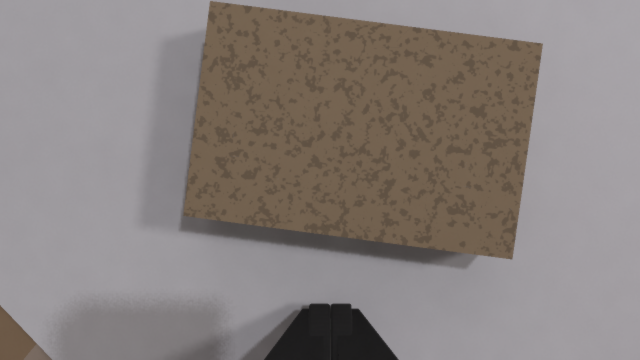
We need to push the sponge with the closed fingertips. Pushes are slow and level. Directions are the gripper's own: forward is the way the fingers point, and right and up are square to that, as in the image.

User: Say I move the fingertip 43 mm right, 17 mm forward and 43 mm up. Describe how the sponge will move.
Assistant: It slides, and turns counterclockwise by about 25° (seen from above).

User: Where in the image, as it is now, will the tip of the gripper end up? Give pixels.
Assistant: (463, 182)
